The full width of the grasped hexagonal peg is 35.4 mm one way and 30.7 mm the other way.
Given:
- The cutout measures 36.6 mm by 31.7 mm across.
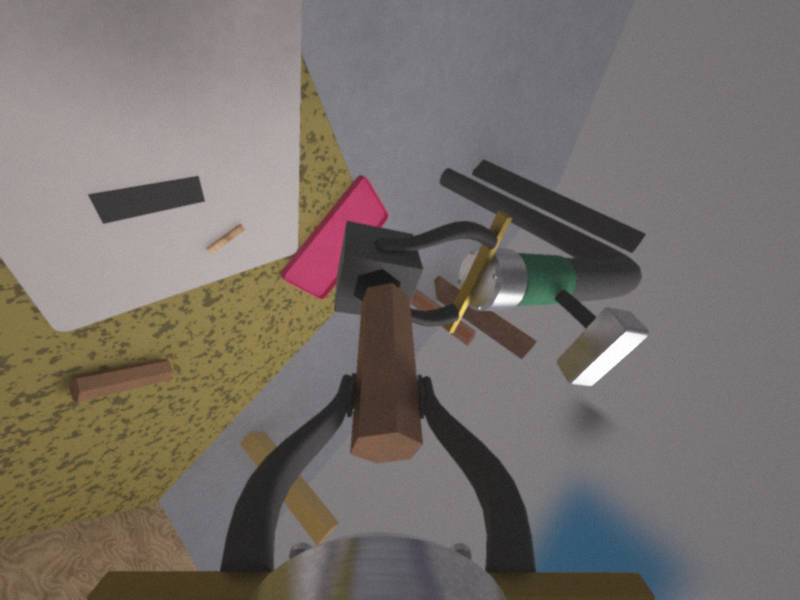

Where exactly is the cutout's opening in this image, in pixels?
(377, 289)
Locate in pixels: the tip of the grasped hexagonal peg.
(385, 301)
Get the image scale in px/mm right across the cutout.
1.4
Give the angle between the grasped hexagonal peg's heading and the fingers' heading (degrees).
27
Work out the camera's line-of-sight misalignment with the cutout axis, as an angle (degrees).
37
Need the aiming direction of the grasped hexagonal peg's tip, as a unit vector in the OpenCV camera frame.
[-0.04, -0.67, 0.74]
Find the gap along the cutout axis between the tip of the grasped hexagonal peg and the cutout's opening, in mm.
11
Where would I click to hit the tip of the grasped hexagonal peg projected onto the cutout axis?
(377, 298)
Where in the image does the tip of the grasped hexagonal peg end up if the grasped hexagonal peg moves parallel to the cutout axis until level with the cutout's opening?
(384, 291)
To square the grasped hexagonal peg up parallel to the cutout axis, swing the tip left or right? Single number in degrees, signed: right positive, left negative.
-4
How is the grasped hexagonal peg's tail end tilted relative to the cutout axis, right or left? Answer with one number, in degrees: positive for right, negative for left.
-4
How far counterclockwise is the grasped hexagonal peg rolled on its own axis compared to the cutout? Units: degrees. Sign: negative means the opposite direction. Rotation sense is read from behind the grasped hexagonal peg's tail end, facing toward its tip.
-2
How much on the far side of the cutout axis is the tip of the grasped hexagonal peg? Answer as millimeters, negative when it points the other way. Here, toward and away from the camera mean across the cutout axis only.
3
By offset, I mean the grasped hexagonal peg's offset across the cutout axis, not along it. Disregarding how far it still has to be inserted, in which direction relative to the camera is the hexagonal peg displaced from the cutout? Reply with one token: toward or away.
away
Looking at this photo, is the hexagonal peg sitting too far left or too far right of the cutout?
It's sitting too far right.
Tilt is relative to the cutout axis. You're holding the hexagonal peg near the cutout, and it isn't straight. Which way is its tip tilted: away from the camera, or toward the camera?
toward
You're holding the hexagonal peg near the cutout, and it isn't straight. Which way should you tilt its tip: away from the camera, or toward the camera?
away
